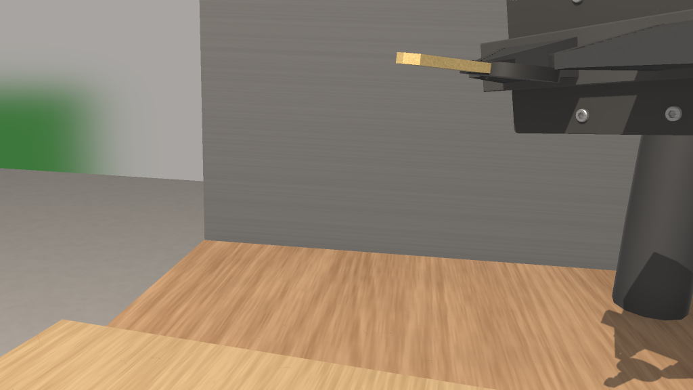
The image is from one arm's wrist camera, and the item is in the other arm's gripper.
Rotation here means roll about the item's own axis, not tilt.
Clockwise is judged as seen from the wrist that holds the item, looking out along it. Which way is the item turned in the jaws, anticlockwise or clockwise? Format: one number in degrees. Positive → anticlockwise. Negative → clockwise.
8
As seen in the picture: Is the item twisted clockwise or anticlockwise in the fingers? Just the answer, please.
Clockwise
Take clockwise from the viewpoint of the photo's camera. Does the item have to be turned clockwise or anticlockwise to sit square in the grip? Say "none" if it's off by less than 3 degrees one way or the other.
Anticlockwise
